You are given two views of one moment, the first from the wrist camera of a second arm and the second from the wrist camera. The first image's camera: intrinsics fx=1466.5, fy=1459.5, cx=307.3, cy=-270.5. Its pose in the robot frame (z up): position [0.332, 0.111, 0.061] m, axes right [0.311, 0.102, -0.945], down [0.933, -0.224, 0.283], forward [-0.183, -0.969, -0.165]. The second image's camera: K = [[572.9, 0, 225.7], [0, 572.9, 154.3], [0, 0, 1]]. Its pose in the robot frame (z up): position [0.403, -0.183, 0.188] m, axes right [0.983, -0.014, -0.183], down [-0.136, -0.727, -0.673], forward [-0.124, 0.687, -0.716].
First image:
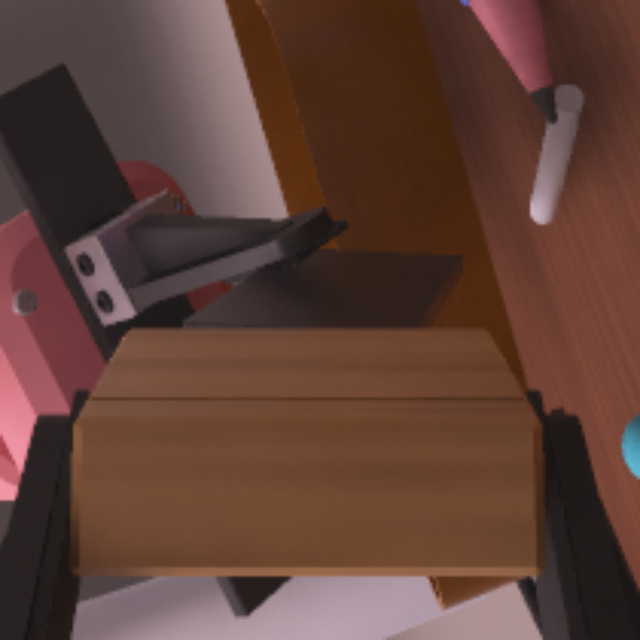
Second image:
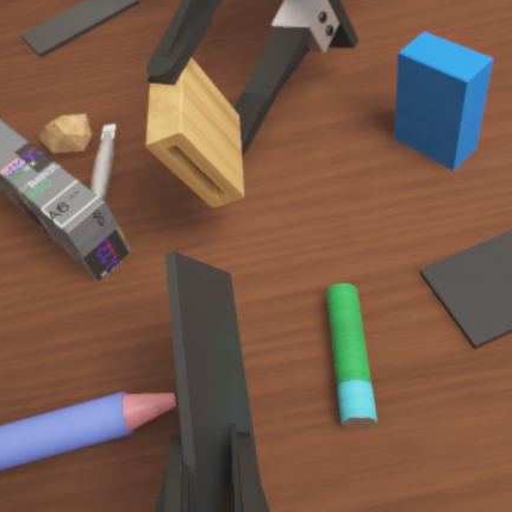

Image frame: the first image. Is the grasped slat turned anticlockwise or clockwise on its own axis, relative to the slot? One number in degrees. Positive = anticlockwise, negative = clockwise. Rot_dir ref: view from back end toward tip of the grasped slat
+1

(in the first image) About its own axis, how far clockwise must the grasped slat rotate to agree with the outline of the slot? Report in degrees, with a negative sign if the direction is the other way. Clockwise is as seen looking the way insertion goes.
+1

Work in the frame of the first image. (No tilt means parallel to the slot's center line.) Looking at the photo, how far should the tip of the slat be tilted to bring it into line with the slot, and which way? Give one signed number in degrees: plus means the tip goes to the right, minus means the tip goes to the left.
11°

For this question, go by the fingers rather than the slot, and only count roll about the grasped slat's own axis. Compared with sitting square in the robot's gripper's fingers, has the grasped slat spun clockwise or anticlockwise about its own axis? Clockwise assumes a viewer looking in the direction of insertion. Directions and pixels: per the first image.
Anticlockwise

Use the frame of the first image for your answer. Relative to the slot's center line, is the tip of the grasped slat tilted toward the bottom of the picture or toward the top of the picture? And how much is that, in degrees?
Up, 1 degree

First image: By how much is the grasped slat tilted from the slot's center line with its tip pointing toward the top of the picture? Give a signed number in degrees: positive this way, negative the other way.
+1

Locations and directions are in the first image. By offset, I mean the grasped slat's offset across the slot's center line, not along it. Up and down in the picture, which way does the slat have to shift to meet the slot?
Up

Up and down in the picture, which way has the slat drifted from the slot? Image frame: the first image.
Down

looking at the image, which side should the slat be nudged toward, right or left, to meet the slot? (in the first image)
right

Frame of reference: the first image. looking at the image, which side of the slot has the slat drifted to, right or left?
left
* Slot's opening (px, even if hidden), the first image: [307, 390]
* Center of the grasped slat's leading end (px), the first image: [295, 339]
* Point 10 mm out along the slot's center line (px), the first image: [307, 368]
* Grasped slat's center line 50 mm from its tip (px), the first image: [357, 279]
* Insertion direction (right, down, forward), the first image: [0.00, -0.19, -0.98]
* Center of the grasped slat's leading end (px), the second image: [200, 264]
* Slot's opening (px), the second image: [198, 173]
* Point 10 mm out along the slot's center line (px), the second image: [198, 200]
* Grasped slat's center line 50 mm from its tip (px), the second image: [224, 464]
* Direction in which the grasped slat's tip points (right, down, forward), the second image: [-0.14, -0.88, 0.46]
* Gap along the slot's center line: 32.6 mm
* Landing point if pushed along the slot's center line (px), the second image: [199, 169]
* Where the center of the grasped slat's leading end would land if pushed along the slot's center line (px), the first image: [292, 403]

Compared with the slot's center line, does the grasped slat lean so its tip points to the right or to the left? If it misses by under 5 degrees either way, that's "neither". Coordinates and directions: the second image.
Left

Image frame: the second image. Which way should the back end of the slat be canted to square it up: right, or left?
It should be canted left.
